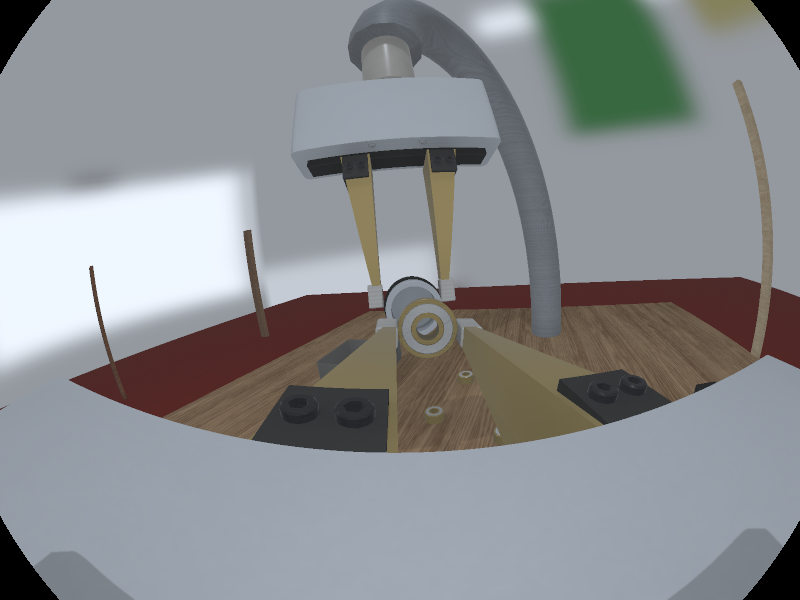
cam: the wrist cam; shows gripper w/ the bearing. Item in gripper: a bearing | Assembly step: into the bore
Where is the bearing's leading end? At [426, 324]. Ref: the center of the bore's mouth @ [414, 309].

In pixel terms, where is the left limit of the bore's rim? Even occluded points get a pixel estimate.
[391, 309]

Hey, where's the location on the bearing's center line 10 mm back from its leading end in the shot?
[427, 328]

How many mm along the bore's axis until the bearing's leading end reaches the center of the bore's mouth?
Unclear from nearly end-on: probably 22 to 40 mm. A look from the side would help.

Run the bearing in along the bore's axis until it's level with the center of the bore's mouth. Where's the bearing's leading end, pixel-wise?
[420, 313]

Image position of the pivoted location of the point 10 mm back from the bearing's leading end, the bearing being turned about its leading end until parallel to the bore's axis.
[428, 329]

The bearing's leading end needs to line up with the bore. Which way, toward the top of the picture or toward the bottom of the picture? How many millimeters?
Up, 2.5 mm

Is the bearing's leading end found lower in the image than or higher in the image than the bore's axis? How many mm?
Lower, 2.5 mm

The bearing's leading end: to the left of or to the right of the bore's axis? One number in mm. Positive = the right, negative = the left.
3.7

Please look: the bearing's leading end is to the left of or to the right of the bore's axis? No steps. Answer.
Right

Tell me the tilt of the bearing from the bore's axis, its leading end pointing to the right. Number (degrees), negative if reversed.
4
